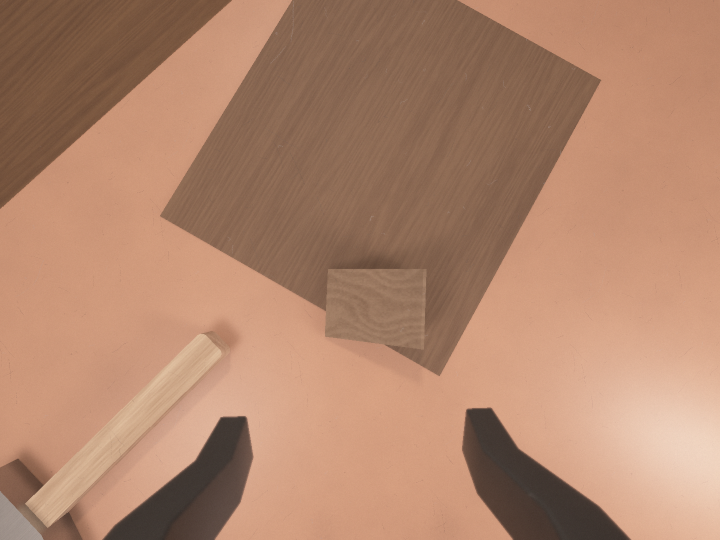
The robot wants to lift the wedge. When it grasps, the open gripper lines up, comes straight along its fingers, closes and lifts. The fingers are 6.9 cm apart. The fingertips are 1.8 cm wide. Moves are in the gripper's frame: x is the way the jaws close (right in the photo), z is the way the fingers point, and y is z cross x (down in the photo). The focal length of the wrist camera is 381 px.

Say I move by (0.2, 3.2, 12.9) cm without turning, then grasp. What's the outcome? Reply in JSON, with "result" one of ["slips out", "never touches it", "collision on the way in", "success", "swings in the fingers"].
{"result": "collision on the way in"}
